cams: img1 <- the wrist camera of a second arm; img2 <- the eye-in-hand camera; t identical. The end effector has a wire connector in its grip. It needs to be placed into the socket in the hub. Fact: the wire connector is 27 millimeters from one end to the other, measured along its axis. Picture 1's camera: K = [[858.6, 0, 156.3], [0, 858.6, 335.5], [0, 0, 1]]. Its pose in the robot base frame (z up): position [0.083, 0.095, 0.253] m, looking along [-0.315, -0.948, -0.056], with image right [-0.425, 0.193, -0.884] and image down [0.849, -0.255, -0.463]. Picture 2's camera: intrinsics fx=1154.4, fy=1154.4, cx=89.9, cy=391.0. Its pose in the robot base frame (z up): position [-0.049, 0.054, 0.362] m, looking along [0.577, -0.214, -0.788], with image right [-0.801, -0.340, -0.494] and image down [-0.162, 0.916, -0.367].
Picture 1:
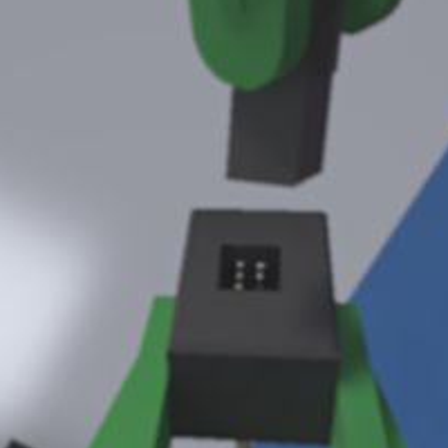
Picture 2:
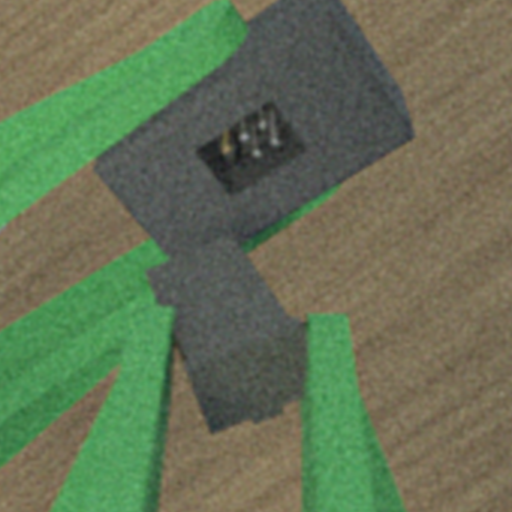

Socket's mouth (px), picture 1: [250, 267]
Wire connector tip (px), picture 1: [275, 177]
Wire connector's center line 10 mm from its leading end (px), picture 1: [283, 91]
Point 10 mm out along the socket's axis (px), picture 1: [252, 205]
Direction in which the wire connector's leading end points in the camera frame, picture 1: [-0.04, 0.94, 0.35]
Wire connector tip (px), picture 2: [197, 279]
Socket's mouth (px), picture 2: [251, 150]
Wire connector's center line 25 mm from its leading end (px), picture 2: [251, 372]
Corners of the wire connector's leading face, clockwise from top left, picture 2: [143, 269], [231, 233], [249, 289], [164, 324]
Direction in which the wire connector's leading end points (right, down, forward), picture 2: [-0.16, -0.49, 0.86]
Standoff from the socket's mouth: 19 mm
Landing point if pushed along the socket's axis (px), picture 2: [198, 206]
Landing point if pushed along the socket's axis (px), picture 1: [268, 309]
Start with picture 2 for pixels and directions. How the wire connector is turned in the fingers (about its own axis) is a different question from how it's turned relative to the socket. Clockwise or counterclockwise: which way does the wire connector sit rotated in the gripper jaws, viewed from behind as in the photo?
Counterclockwise
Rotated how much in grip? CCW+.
+19°
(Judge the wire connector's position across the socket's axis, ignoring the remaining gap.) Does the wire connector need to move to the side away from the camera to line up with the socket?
No
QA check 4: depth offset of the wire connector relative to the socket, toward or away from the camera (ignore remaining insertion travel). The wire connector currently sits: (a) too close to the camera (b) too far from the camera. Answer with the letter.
b
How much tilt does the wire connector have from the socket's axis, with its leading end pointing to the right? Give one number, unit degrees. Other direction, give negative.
-15
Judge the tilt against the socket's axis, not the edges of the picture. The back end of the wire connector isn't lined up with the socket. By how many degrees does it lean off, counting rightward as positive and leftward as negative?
+15°
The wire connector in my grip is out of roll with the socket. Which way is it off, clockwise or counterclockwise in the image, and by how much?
Clockwise, by 19°.
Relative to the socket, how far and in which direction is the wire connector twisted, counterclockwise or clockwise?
It's twisted 19° clockwise.
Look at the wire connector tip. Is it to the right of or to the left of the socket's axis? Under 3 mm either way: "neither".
Left
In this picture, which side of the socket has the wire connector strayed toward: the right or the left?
It has strayed toward the left.
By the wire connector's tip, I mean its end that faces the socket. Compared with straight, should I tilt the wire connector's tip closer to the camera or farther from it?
Closer to the camera.
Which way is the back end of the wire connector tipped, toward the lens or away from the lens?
Toward the lens
